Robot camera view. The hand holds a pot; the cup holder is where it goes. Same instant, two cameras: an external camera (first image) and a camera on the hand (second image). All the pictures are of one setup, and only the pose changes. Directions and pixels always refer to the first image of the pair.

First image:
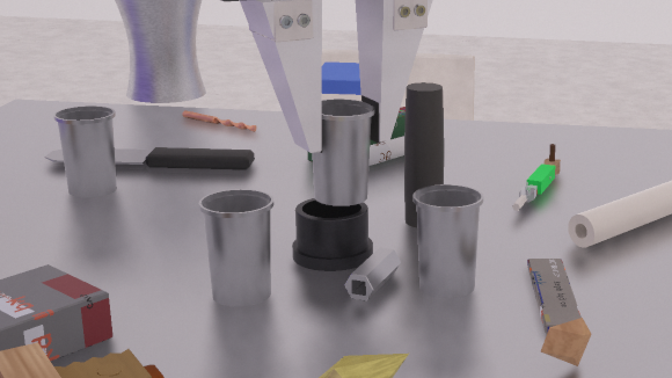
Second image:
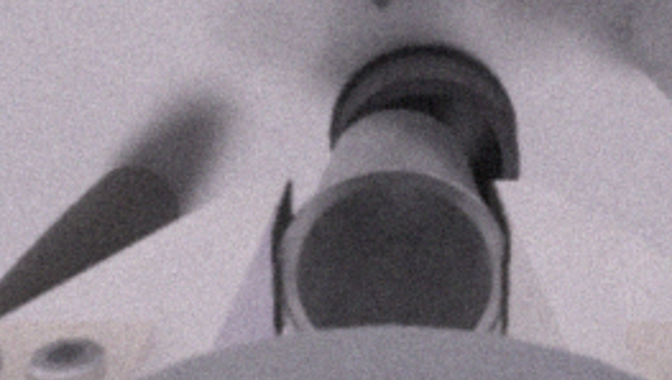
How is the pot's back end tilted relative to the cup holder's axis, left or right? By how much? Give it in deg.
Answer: 1° right

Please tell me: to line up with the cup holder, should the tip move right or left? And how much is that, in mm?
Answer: 4.4 mm left

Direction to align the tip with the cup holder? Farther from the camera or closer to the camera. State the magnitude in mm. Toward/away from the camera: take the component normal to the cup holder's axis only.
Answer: 2.8 mm closer

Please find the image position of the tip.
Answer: (340, 196)

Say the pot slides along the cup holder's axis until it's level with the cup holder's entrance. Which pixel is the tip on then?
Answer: (341, 205)

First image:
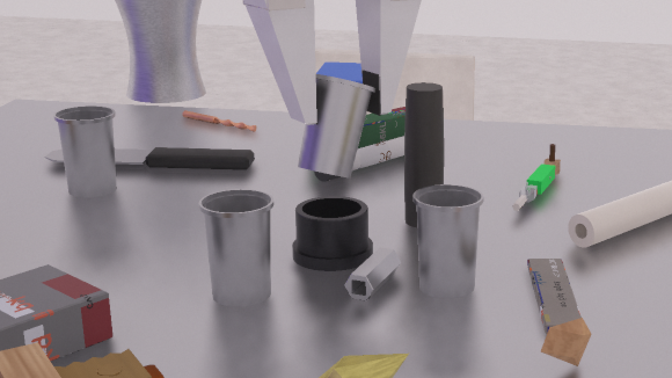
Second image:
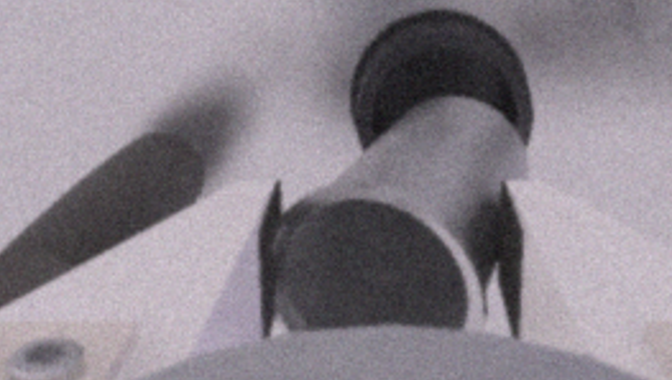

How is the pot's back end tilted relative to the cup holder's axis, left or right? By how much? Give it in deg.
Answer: 13° right

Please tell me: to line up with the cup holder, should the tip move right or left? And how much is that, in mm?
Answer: 3.2 mm right

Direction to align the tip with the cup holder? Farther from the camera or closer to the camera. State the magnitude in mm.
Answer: 3.6 mm closer

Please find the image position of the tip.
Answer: (323, 172)

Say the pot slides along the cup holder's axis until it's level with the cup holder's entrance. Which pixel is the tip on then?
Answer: (324, 205)

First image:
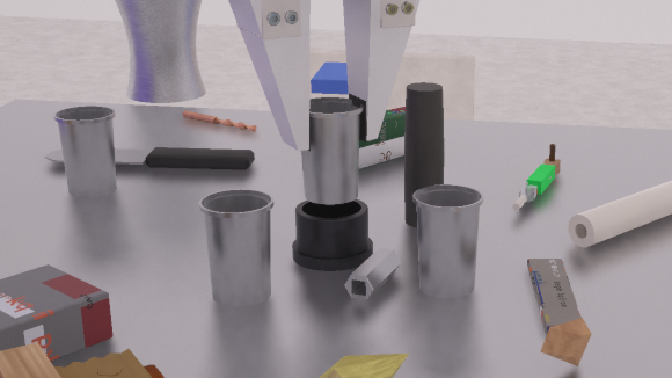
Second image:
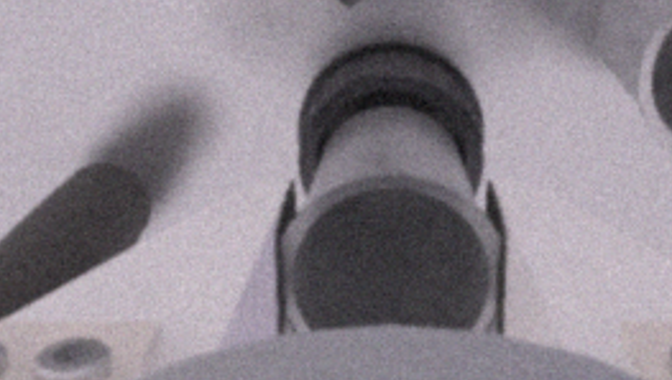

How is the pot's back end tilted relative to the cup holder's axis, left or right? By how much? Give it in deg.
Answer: 0°

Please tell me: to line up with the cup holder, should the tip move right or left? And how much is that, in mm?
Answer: 0.0 mm

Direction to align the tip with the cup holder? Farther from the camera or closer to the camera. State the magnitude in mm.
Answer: 0.0 mm

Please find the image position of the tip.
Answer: (331, 195)

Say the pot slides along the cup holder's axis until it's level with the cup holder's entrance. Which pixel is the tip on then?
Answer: (331, 207)

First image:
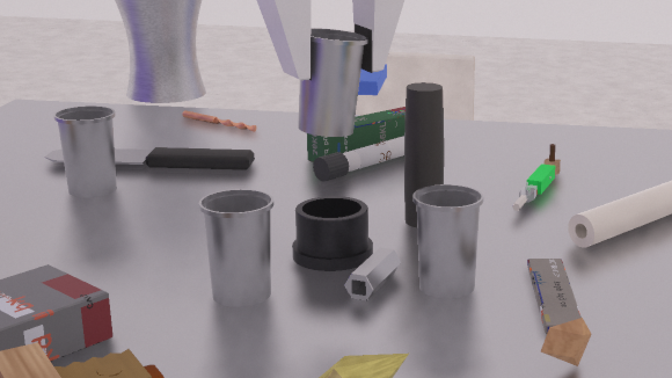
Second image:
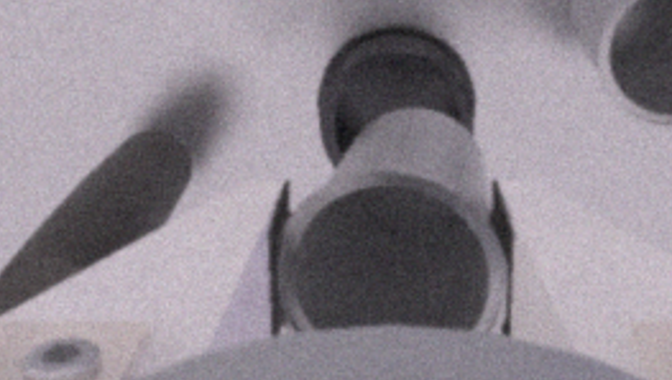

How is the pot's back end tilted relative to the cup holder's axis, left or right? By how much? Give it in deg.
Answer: 6° right

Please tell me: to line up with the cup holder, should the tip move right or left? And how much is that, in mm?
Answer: 1.8 mm right

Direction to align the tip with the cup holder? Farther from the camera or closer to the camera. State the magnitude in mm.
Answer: 3.3 mm farther

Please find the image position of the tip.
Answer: (325, 129)

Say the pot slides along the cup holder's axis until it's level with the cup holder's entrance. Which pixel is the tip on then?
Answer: (328, 210)
